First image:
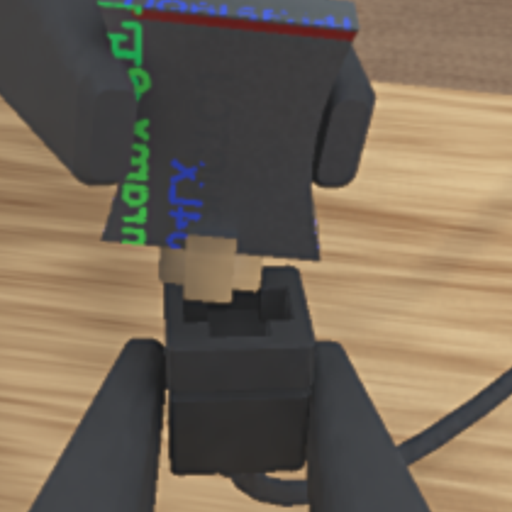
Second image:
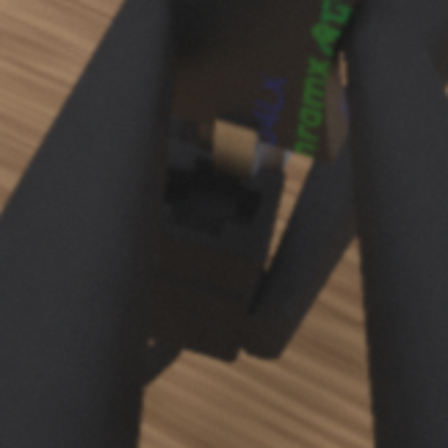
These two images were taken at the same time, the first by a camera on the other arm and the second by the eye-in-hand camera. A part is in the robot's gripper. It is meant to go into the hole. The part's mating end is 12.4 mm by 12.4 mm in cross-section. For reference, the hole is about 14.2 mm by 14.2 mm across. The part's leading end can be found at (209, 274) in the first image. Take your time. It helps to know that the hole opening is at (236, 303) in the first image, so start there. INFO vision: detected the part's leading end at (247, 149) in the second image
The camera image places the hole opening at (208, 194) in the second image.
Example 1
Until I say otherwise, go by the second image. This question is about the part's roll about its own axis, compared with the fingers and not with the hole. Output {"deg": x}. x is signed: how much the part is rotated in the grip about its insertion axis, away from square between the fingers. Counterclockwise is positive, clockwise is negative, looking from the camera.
{"deg": -20}

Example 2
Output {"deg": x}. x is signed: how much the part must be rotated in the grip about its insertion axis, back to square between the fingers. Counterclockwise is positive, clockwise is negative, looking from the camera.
{"deg": 20}

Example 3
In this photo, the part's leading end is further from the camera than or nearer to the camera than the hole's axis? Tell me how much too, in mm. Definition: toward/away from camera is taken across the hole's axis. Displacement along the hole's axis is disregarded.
3.0 mm further

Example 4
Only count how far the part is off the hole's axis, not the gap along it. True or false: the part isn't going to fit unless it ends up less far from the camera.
True

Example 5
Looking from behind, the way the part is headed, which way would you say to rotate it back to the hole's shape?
Counterclockwise.

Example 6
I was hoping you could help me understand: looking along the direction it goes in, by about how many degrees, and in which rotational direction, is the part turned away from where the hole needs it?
7° clockwise

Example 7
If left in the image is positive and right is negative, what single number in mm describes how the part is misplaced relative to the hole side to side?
-4.2 mm

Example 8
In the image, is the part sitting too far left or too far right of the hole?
Right
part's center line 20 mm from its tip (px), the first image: (221, 122)
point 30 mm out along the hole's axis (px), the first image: (241, 82)
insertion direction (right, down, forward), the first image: [-0.03, 0.76, 0.65]
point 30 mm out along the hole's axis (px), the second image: (238, 22)
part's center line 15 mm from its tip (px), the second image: (256, 63)
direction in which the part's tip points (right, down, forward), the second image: [-0.09, 0.81, 0.58]
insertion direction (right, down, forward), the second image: [-0.15, 0.80, 0.59]
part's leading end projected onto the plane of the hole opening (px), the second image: (240, 185)
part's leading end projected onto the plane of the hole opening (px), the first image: (209, 319)

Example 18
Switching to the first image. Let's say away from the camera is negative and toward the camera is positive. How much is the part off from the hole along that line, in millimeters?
+3.8 mm
